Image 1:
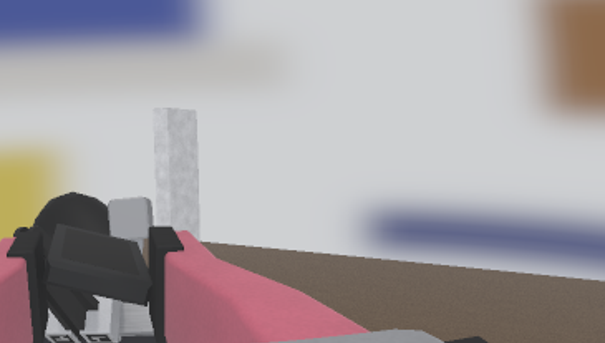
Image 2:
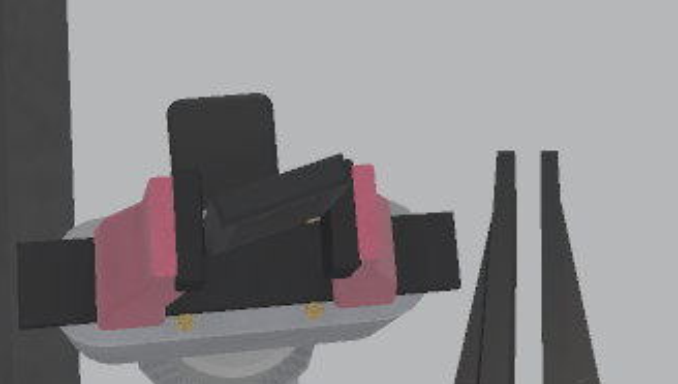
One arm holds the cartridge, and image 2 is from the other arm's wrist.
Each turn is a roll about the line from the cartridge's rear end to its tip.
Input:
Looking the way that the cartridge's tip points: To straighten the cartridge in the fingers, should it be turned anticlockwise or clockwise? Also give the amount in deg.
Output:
16 deg anticlockwise
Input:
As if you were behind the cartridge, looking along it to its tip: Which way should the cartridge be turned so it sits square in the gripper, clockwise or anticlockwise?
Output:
anticlockwise
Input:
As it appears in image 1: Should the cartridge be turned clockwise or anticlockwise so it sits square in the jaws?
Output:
anticlockwise
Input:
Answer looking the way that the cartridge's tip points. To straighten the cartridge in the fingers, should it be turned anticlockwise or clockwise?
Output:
anticlockwise
